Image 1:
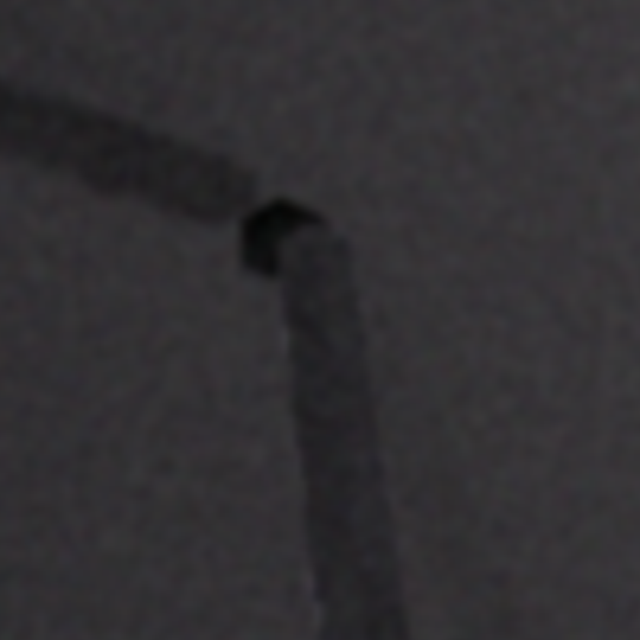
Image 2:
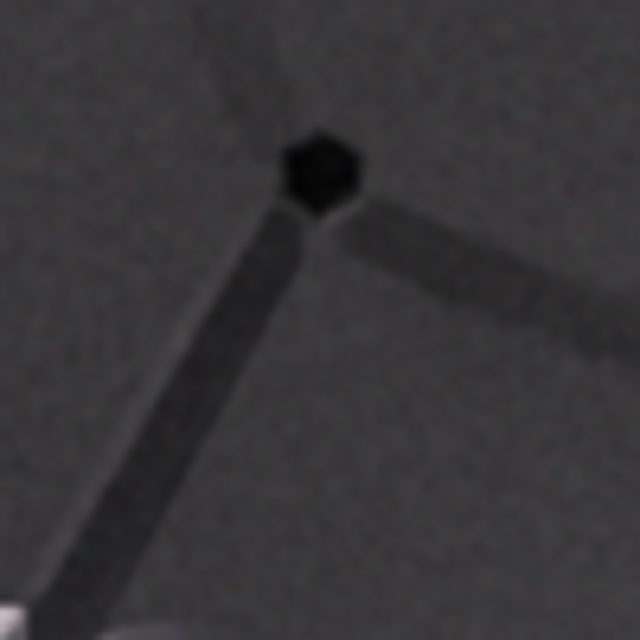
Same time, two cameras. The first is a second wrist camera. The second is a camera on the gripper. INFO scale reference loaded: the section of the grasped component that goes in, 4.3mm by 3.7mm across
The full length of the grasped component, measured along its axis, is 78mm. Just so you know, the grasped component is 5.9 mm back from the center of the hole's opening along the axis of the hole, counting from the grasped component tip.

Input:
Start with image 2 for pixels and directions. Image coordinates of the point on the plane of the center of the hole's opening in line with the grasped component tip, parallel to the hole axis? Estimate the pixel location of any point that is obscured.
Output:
(293, 206)
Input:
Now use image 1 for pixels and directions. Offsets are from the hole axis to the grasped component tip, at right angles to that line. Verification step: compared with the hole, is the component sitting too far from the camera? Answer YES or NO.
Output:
NO
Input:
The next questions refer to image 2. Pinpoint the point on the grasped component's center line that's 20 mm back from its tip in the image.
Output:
(189, 384)
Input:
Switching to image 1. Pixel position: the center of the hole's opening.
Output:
(280, 244)
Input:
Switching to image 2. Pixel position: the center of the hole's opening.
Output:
(321, 177)
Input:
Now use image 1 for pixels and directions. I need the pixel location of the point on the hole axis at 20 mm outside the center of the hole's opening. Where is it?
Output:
(291, 409)
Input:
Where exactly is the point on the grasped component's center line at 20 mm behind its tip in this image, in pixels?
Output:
(331, 399)
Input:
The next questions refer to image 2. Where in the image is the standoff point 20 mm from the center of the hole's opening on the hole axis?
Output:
(248, 286)
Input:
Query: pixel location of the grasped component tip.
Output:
(273, 236)
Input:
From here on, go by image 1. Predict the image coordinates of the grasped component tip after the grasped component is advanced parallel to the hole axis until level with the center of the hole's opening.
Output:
(309, 214)
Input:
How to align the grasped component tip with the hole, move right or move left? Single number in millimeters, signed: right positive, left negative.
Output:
-1.7
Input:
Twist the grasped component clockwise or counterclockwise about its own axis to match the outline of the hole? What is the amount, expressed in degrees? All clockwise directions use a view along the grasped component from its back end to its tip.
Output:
2 deg clockwise
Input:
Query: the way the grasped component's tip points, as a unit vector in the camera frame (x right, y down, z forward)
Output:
[-0.05, -0.43, 0.90]
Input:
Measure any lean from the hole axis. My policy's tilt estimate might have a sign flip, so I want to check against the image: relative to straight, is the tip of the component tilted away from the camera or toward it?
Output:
The tip is tilted away from the camera.
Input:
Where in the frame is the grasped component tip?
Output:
(313, 259)
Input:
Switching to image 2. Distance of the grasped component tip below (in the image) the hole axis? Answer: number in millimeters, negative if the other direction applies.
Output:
+1.7
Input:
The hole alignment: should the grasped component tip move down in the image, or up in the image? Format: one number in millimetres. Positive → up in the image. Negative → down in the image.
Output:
+1.7
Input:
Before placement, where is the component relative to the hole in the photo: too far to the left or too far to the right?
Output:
It's too far to the left.
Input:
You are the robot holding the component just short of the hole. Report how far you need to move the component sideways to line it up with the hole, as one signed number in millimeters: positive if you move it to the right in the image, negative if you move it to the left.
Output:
+1.6 mm
